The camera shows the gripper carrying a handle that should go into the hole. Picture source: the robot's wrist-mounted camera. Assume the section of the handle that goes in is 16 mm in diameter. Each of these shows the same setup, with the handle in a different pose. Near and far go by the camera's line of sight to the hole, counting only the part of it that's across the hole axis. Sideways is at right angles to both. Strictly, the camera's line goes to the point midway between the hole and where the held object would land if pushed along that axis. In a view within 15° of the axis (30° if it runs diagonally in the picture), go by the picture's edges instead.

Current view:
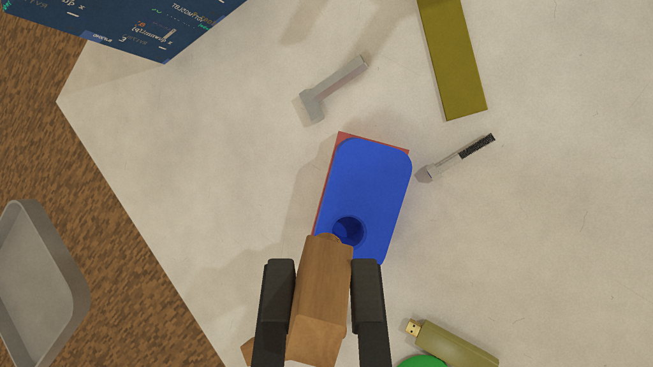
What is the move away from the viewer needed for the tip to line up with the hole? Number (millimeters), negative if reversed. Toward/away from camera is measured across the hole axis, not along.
-2.3
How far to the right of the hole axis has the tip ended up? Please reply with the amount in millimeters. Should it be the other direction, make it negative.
-11.3
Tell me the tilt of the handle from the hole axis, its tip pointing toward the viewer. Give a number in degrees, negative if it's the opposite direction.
-1

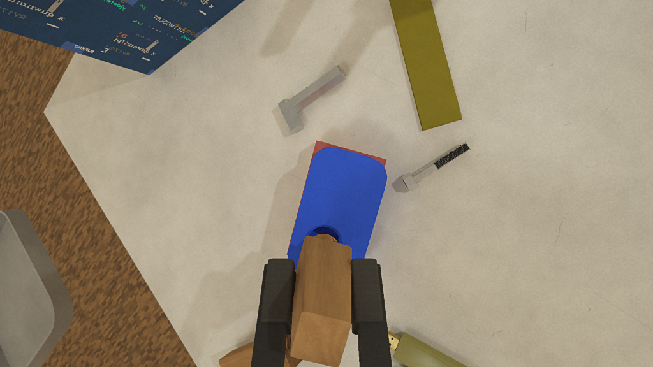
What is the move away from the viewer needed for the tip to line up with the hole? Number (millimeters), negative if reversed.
-0.1
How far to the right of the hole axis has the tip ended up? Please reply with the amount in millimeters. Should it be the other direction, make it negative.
0.0
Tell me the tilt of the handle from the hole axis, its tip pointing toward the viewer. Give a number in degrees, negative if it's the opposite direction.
0

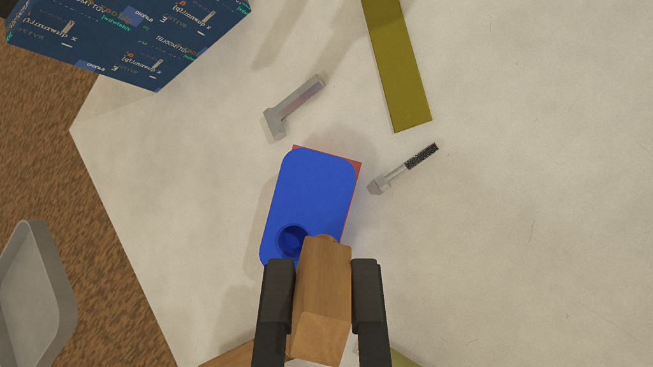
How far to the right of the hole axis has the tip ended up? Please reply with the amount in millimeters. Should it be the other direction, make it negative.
14.1
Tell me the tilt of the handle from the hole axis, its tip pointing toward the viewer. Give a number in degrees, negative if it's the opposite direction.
2

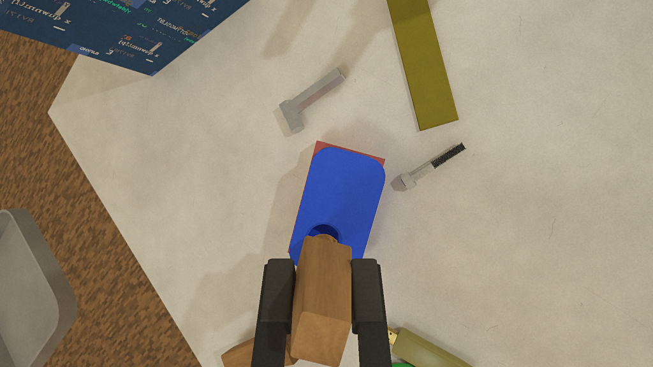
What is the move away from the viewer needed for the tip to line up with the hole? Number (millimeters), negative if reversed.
0.0
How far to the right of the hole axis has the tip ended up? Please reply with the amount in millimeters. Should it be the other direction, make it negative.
0.0
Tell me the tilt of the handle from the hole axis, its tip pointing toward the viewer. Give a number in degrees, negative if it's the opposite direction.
0

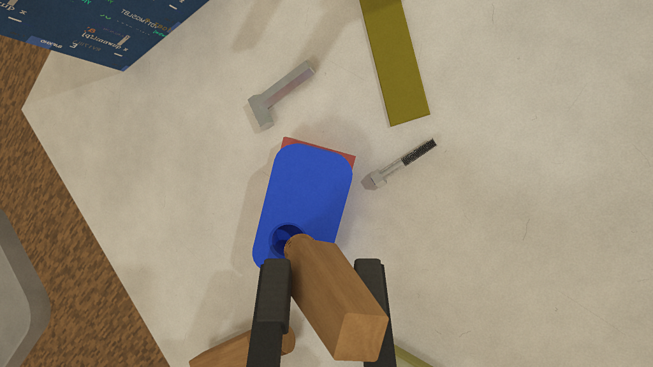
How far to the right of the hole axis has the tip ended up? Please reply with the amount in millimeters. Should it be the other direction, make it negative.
6.5

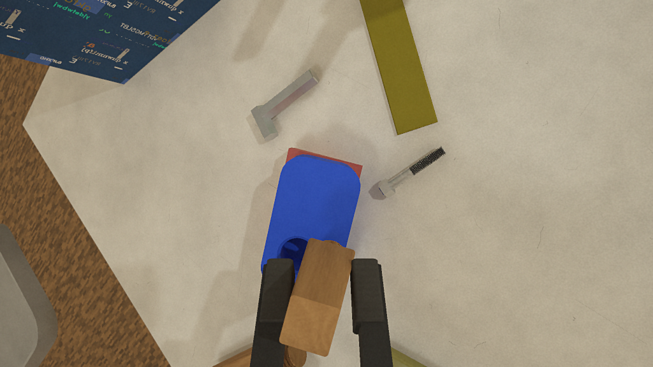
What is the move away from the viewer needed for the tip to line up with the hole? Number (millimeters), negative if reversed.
2.3
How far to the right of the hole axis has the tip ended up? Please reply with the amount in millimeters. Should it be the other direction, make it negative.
15.3
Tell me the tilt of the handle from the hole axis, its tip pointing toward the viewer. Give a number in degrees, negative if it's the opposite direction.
-5
